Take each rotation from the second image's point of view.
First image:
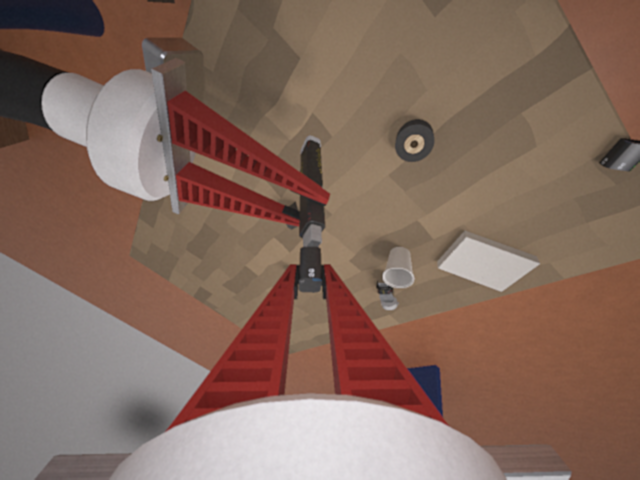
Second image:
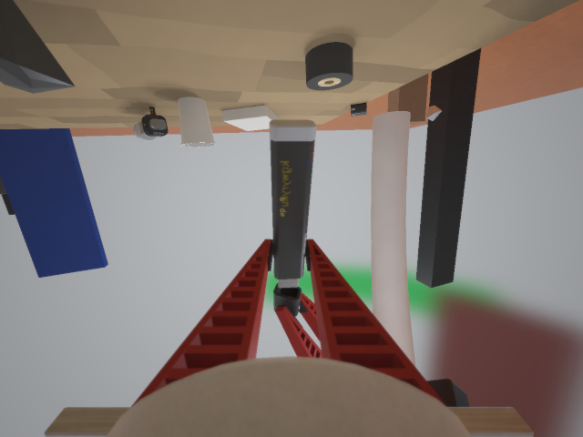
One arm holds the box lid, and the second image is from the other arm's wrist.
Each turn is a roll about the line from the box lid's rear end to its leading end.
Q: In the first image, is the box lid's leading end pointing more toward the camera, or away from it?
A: Away
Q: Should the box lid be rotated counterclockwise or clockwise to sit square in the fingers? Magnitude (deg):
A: 1 degree clockwise
